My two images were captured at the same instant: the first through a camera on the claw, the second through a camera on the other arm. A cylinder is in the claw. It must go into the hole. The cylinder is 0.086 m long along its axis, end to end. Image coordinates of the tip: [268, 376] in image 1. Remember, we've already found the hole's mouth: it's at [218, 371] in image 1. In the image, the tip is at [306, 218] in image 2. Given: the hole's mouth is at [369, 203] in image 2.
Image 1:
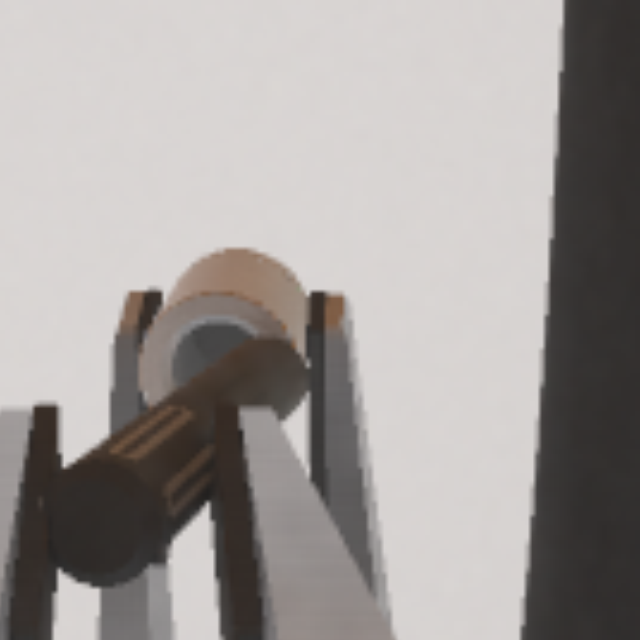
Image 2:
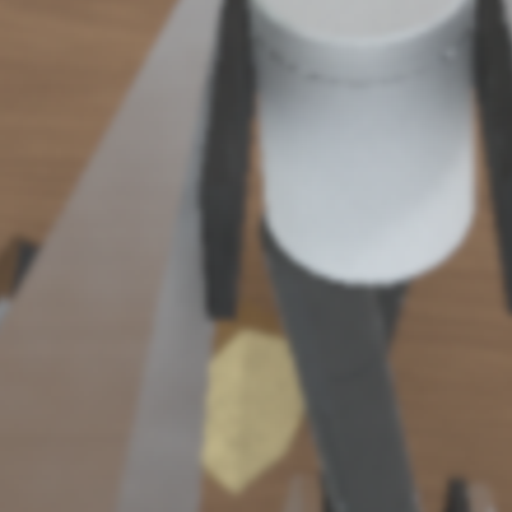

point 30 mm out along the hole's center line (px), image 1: [194, 435]
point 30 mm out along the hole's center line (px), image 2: [375, 388]
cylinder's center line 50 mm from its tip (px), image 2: [366, 467]
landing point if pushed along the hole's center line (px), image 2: [305, 204]
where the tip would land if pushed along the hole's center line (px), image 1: [269, 372]
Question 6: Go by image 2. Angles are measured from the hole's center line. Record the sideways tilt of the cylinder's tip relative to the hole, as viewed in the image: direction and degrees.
Left, 6°
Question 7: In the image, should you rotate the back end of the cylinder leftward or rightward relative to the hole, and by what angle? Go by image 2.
Leftward, 6°
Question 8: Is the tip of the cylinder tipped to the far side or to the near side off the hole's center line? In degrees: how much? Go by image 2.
near side, 5 deg
